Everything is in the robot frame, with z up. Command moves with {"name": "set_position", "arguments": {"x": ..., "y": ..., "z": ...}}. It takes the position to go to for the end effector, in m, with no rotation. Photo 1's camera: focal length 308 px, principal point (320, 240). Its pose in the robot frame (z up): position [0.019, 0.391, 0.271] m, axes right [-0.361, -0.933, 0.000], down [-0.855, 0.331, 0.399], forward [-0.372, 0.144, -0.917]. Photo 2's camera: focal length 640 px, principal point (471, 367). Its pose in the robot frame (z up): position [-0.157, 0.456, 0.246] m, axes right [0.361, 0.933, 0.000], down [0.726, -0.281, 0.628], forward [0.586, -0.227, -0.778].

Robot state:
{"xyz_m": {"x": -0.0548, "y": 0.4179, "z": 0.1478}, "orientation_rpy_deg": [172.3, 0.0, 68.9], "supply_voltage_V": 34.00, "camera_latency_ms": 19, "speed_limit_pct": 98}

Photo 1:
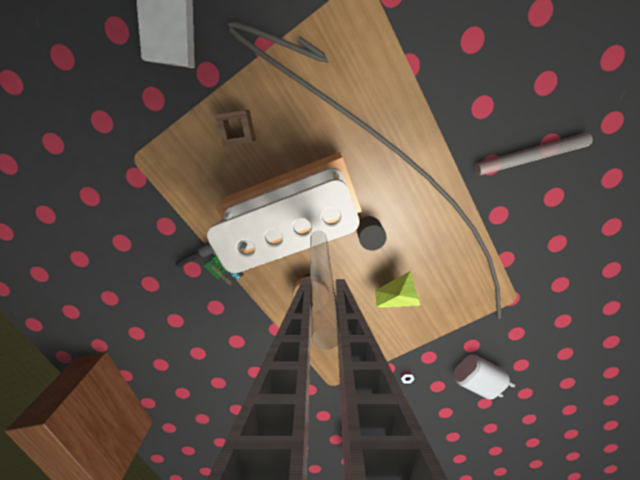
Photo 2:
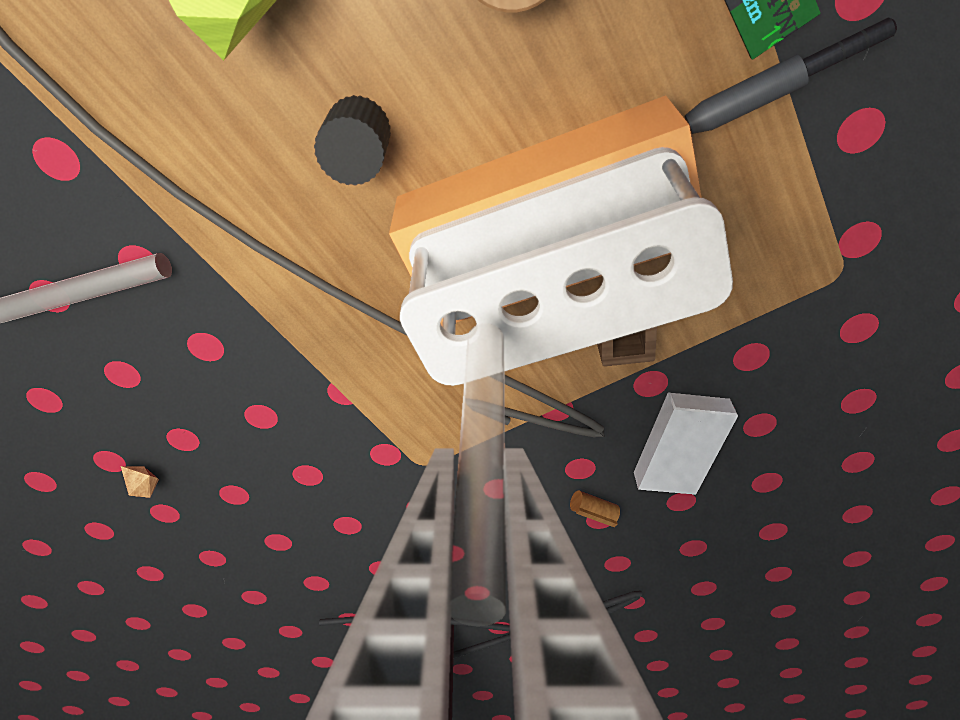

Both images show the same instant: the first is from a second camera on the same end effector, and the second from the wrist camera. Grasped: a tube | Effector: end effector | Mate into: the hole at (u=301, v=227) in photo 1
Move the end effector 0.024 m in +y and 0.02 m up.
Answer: {"name": "set_position", "arguments": {"x": -0.0548, "y": 0.4419, "z": 0.1678}}
